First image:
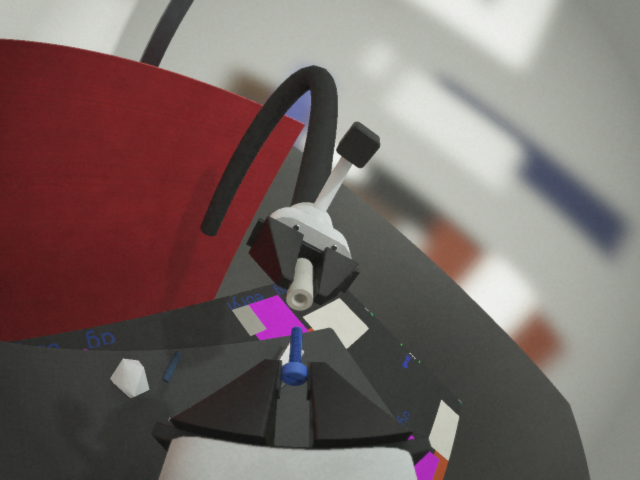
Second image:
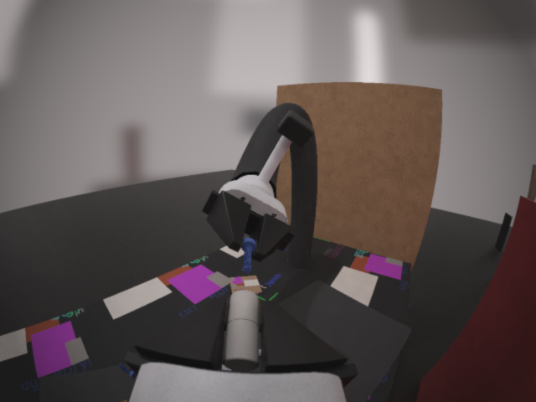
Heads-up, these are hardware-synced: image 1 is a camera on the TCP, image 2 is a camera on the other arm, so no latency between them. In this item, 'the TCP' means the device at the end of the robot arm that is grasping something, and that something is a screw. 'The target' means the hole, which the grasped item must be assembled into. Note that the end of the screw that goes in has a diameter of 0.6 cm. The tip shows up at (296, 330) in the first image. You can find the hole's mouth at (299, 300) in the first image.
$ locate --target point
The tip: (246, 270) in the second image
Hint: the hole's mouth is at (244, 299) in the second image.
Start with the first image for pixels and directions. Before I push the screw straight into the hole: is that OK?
Yes. It's lined up and straight, so push it straight in.
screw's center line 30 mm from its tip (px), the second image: (248, 245)
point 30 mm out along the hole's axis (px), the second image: (246, 266)
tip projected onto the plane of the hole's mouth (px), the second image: (244, 299)
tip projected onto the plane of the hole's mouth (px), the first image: (298, 300)
